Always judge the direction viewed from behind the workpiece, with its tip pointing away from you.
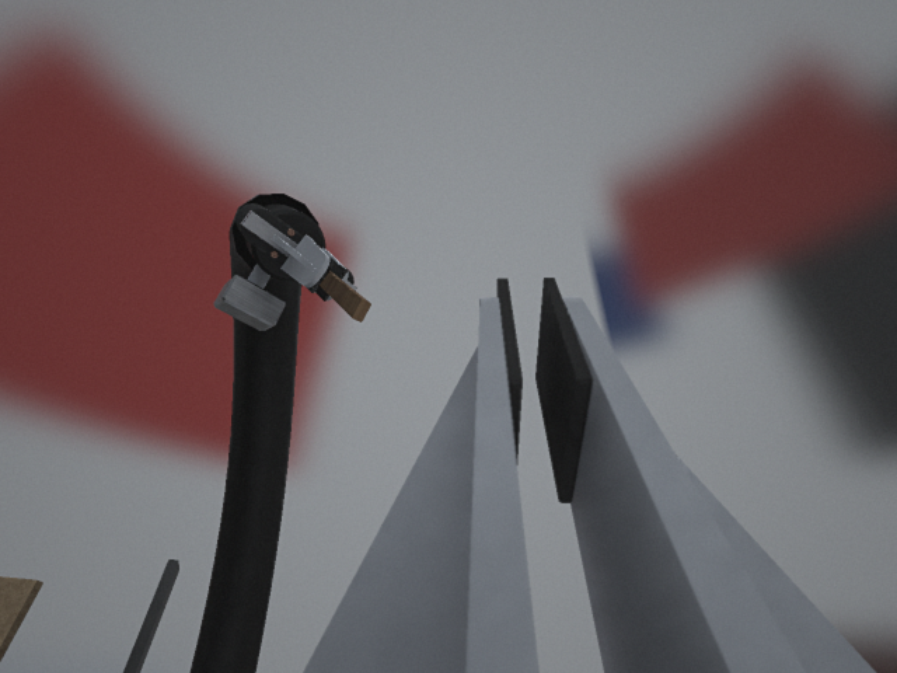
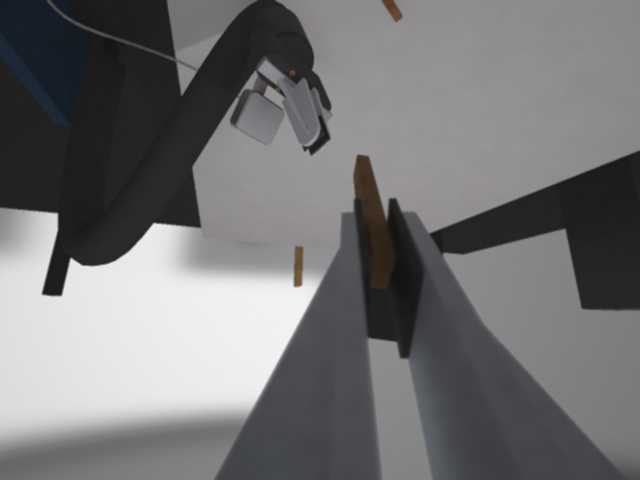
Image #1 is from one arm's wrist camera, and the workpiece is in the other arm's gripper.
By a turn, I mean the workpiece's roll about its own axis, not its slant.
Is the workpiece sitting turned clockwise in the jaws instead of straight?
yes
